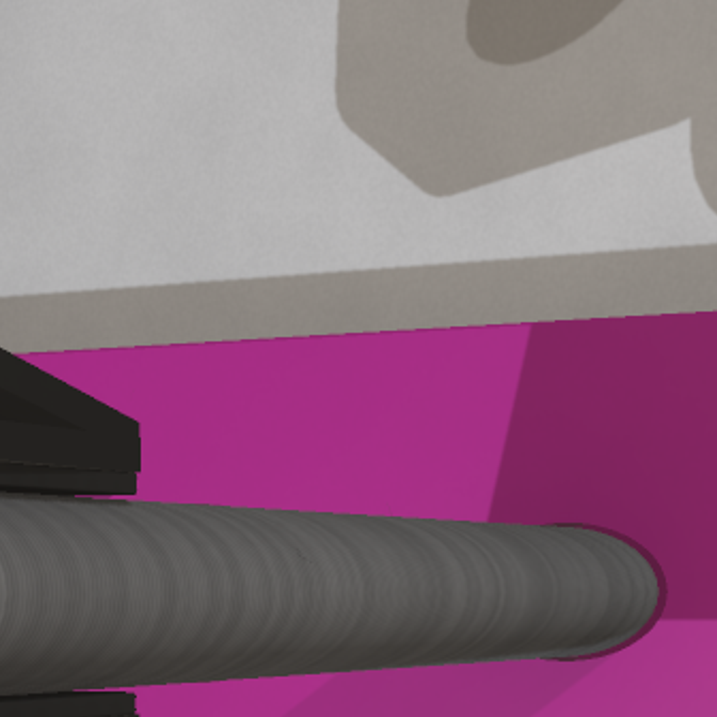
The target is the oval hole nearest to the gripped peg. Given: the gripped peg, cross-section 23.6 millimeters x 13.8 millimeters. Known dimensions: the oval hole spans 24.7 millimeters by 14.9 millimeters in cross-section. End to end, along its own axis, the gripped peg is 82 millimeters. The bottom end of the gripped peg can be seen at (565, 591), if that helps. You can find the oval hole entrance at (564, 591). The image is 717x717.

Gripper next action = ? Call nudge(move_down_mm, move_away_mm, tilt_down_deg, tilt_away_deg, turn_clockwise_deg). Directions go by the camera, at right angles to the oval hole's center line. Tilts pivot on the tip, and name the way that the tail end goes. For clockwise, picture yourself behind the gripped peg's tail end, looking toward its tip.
nudge(0.0, 0.2, 0, 0, 0)
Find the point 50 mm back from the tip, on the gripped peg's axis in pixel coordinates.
(223, 593)
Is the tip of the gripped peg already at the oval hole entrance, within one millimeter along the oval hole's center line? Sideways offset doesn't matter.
yes
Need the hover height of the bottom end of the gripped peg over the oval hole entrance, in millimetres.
0.2 mm
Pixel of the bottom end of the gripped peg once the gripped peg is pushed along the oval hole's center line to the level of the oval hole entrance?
(566, 591)
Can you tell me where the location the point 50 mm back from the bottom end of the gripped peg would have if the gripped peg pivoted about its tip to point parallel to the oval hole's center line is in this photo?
(223, 592)
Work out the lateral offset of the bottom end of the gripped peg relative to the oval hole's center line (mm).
0.2 mm
